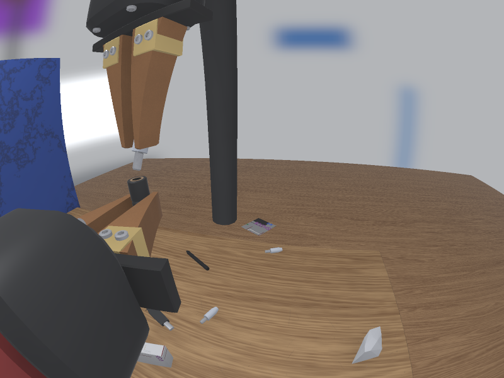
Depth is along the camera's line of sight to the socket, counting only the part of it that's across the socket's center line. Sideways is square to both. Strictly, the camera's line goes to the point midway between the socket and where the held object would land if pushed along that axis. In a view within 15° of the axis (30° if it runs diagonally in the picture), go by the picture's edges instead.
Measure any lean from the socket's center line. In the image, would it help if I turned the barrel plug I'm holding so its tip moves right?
Yes
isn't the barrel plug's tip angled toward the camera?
yes
